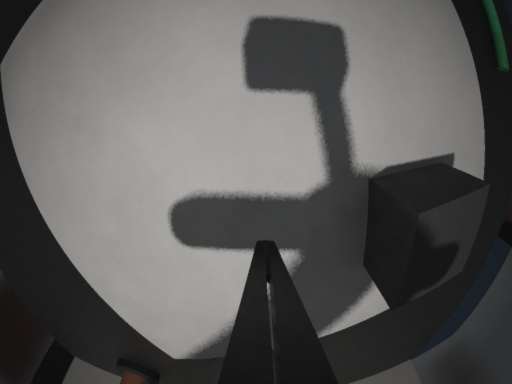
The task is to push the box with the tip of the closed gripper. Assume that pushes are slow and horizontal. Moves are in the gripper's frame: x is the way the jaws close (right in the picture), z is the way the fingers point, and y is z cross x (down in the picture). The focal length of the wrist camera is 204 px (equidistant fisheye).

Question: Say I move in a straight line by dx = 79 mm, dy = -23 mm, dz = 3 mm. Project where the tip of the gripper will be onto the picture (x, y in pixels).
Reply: (390, 209)

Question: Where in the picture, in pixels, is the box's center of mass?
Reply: (425, 231)

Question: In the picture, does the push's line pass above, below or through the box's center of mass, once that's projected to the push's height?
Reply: Above it

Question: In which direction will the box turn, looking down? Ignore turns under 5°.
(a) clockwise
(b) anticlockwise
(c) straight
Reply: a
